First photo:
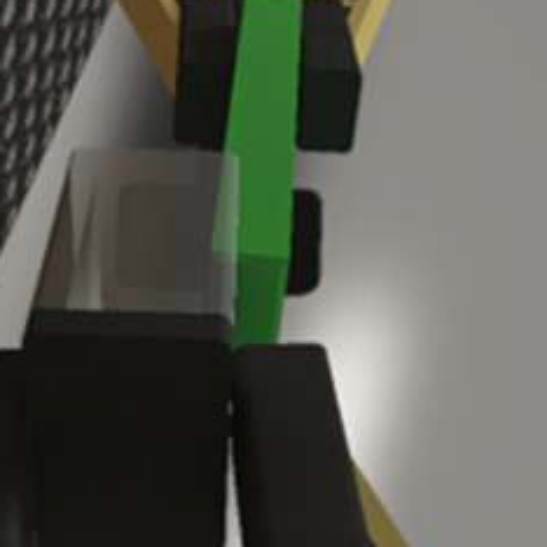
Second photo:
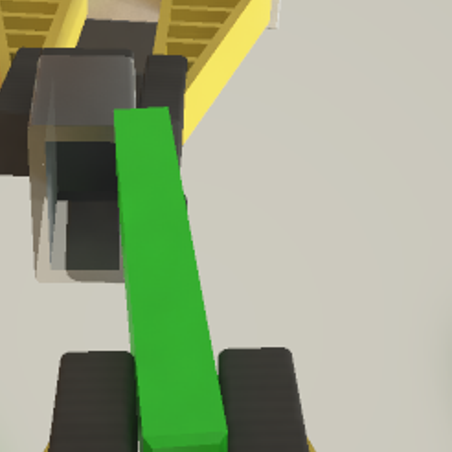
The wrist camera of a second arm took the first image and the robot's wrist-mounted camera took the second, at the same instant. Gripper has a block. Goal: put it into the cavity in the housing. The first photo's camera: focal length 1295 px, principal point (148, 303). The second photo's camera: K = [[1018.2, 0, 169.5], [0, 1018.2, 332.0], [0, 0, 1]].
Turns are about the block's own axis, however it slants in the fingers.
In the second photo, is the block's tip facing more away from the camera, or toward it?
Away

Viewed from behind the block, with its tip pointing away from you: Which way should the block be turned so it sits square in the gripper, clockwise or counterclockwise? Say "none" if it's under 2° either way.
none

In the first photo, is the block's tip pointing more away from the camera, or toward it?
Toward
